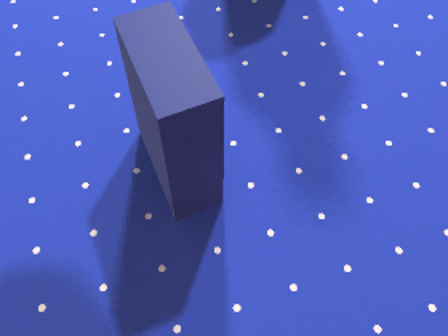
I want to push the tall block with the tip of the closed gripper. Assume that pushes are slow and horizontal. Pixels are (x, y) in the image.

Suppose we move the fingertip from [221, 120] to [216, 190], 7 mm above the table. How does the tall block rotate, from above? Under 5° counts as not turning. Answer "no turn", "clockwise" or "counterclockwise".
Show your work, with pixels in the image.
In the image, it goes mostly down.
The center of mass is at [173, 118]. Projected to the push's height, it's at [178, 158].
The push's line passes right of the center of mass.
Pushing down, right of the center of mass, turns it clockwise.
Answer: clockwise
